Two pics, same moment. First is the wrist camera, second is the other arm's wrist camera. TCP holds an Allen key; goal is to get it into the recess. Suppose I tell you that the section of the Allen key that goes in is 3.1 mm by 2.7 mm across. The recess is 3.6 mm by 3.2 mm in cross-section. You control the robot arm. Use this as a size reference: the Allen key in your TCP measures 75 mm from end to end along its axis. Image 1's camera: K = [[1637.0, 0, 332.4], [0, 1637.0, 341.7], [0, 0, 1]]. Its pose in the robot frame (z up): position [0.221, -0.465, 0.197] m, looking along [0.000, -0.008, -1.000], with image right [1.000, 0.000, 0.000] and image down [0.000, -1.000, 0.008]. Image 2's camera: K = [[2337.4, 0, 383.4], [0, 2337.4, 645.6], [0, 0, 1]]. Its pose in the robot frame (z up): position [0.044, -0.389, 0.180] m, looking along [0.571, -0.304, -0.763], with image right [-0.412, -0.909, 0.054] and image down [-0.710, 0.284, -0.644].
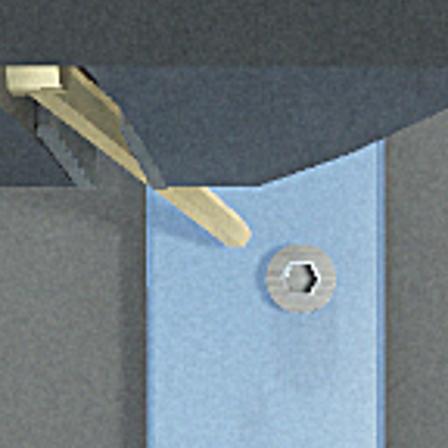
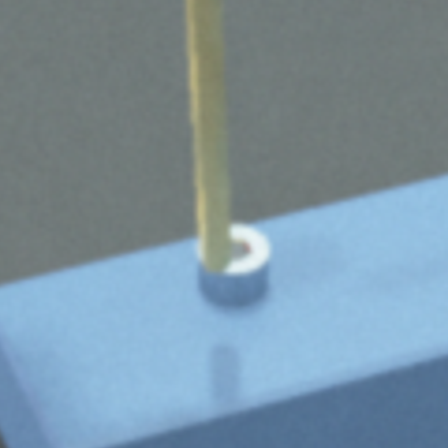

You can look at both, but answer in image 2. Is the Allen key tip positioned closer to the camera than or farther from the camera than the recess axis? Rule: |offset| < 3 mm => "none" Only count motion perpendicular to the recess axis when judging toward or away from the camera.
closer
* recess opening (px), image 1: (301, 278)
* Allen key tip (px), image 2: (216, 264)
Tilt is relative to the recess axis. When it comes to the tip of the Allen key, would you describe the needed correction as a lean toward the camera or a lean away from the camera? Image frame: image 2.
Toward
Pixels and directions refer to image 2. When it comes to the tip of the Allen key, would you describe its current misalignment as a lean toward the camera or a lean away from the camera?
Away
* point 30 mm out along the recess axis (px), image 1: (294, 267)
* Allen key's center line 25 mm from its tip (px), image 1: (192, 197)
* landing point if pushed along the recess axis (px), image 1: (239, 237)
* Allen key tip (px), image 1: (237, 234)
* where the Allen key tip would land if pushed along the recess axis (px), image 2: (216, 298)
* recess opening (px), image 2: (233, 249)
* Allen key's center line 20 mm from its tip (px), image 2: (209, 116)
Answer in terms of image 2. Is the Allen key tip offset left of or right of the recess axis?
left
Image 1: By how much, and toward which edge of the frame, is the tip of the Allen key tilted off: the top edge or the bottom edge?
4° toward the bottom edge
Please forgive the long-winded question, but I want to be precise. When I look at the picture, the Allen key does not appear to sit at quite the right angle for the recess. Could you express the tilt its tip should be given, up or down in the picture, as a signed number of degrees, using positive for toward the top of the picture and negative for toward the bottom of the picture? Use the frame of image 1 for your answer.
+4°
